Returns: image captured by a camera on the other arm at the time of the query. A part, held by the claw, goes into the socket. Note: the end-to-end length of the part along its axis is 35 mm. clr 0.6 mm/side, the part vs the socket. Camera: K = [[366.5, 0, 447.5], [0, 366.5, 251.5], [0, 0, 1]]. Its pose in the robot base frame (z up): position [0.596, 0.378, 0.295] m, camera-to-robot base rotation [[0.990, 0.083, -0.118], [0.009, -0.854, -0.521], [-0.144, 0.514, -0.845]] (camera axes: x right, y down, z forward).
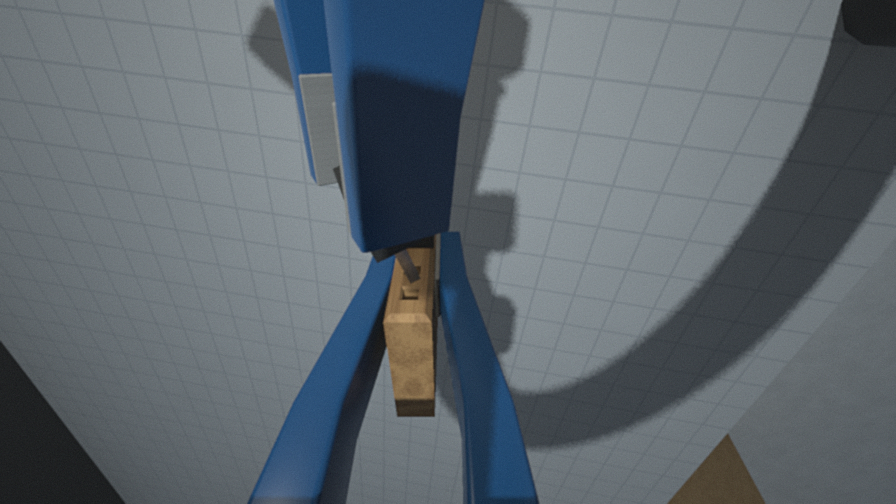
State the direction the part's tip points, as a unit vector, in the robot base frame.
[0.19, -0.92, -0.35]

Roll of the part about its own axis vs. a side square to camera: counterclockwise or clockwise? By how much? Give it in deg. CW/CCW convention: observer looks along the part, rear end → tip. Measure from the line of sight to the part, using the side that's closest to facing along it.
clockwise, 2 deg

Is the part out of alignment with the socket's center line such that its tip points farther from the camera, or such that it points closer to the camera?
farther

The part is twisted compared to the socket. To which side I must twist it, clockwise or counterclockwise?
Clockwise

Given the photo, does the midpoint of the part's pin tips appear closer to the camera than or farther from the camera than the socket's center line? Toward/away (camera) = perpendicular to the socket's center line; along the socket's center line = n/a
farther

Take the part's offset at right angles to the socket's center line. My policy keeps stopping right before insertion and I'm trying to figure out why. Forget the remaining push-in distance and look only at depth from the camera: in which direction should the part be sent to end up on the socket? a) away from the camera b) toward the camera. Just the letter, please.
b

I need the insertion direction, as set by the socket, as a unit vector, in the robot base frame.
[0.00, -1.00, -0.06]

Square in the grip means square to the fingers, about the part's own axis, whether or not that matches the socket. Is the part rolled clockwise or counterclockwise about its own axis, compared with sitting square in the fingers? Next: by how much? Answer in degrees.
clockwise, 9 deg

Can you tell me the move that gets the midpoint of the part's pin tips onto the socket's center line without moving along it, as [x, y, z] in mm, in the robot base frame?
[2.3, -0.3, 4.7]
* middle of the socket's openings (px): [412, 280]
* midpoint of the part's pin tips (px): [407, 264]
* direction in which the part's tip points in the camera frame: [0.23, 0.62, 0.75]
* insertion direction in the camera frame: [0.00, 0.82, 0.57]
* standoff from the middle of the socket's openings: 2 mm
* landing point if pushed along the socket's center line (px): [408, 270]
